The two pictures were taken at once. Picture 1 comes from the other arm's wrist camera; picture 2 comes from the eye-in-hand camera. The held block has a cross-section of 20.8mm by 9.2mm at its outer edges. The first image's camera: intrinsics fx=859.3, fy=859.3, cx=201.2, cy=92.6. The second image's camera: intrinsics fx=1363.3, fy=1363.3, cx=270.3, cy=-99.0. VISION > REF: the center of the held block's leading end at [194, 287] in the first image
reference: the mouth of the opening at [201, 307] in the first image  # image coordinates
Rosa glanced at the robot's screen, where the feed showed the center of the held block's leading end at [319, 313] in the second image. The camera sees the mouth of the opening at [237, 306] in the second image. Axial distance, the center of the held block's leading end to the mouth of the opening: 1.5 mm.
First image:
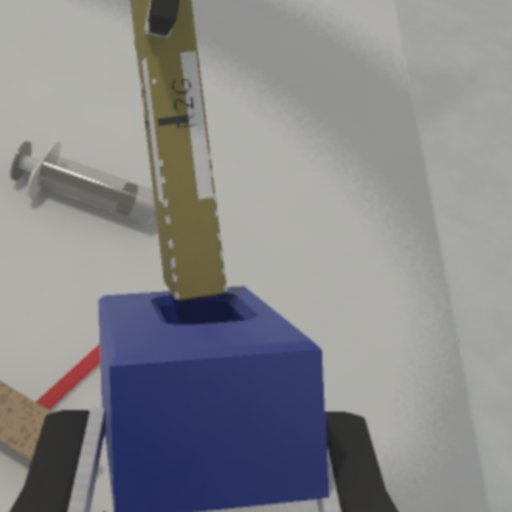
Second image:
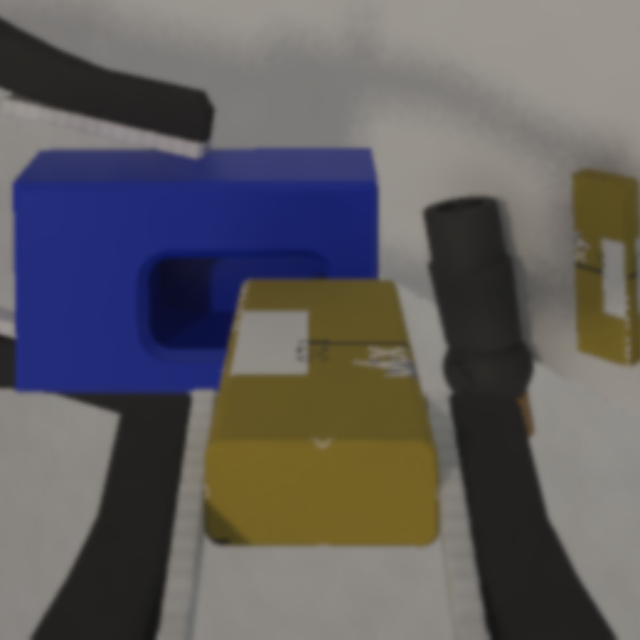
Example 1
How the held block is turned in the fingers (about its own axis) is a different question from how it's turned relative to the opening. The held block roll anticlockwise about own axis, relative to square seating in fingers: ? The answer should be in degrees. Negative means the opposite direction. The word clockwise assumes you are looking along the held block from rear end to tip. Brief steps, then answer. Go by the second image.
Across its tip, its midline runs from [241, 313] to [397, 313]
Square in the fingers, that would run from [241, 313] to [397, 313]
So it's rolled about 0°
Answer: 0
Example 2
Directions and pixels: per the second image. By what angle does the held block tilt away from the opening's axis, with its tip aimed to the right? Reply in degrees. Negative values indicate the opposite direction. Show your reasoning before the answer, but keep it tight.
Tip at [319, 313]
50 mm back along its center line: [320, 449]
If it were straight, that would be at [325, 492]
The difference has a component of 6.8 px to the left
At about 10.36 px/mm, that's 6.8 / 10.36 = 0.7 mm
Its rear end leans asin(0.7 / 50) = 1° that way, so its tip points to the right
Answer: 1
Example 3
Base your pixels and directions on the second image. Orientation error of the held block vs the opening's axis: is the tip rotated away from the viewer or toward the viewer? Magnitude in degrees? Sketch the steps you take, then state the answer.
If it were straight, the held block would be seen about 19° from end-on
It's seen about 15° from end-on
Its rear end leans 19 - 15 = 4° toward the viewer, so its tip points away from the viewer
Answer: Away, 4°
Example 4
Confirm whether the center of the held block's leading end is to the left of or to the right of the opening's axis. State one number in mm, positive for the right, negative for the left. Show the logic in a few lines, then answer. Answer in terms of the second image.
Tip at [319, 313], opening at [237, 306]
Gap along the axis ≈ 1.5 mm
Pushed straight in, it lands at [319, 309]
Its miss has a component of 81.9 px to the right
Scale that way ≈ 7.44 px/mm
Offset = 81.9 / 7.44 = 11.0 mm
Answer: 11.0
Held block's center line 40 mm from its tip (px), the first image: [167, 69]
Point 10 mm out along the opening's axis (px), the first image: [198, 247]
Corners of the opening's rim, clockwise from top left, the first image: [156, 297], [225, 292], [252, 318], [171, 324]
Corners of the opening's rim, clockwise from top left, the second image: [146, 260], [327, 259], [328, 353], [148, 353]
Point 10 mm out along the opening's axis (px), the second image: [233, 333]
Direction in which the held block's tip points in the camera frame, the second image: [0.03, 0.04, 1.00]
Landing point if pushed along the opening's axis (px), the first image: [194, 295]
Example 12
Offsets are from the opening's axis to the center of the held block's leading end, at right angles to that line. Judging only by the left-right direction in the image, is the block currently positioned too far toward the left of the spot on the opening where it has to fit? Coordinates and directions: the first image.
Yes
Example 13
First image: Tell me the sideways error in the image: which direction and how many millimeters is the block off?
Left, 1.1 mm
